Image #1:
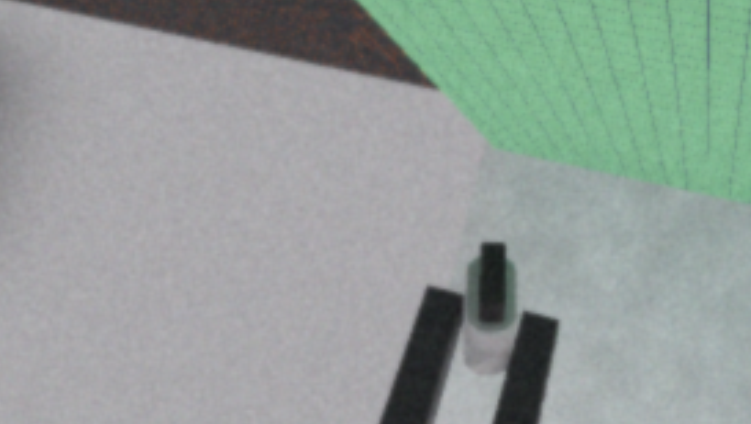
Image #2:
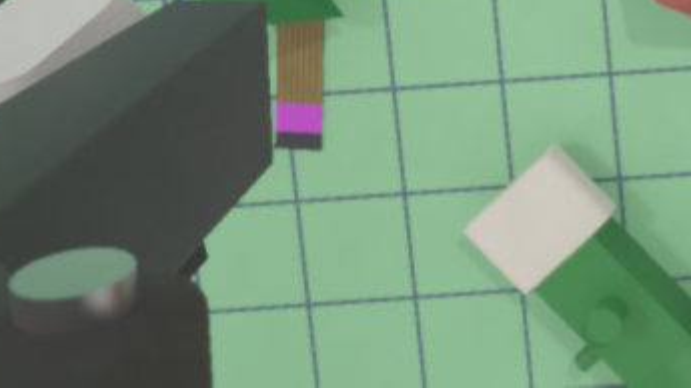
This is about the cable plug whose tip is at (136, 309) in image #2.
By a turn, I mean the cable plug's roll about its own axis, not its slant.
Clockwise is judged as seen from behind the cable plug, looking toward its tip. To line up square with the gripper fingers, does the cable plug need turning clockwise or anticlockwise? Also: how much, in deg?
16.0 degrees anticlockwise

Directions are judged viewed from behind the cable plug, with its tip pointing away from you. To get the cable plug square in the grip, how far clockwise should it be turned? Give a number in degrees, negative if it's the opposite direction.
-16.0

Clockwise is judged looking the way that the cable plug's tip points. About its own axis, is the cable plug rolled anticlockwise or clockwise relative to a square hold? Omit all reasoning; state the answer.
clockwise
